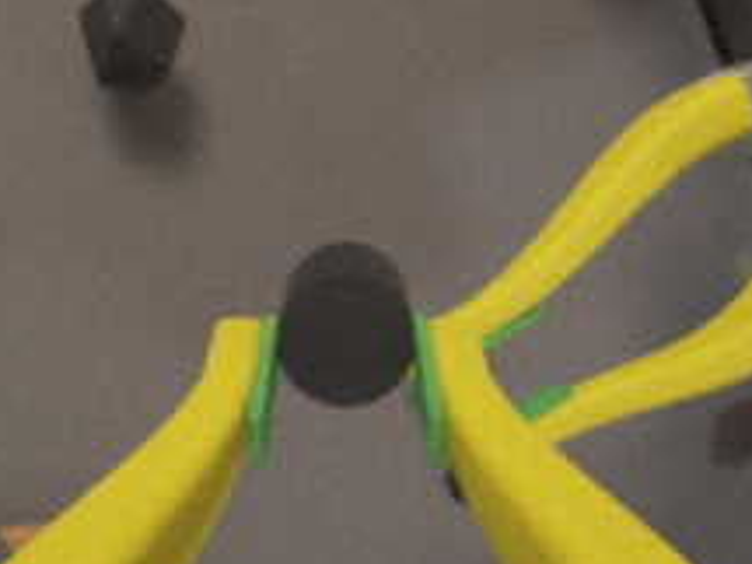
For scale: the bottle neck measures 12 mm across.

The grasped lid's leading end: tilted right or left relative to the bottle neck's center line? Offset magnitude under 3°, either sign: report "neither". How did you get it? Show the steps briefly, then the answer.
Leading end at (345, 302)
10 mm back along its center line: (345, 322)
If it were straight, that would be at (345, 322)
The difference has a component of 0.0 px right
At about 7.62 px/mm, that's 0.0 / 7.62 = 0.0 mm
Its back end leans asin(0.0 / 10) = 0° that way
=> neither
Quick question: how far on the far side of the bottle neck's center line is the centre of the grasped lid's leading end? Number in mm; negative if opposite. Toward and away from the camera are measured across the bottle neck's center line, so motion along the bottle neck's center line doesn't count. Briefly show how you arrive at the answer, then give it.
Leading end at (345, 302), bottle neck at (476, 478)
Gap along the axis ≈ 3.0 mm
Pushed straight on, it lands at (345, 296)
Its miss has a component of 202.7 px toward the camera
Scale that way ≈ 6.36 px/mm
Offset = 202.7 / 6.36 = 31.9 mm
=> -31.9
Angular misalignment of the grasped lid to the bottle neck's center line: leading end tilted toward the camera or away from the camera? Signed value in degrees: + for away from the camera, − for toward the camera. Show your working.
If it were straight, the grasped lid would be seen about 15° from end-on
It's seen about 15° from end-on
Its back end leans 15 - 15 = 0°
=> 0
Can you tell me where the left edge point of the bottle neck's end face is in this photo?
(437, 485)
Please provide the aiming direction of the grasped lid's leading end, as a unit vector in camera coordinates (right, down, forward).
[0.03, -0.14, 0.99]
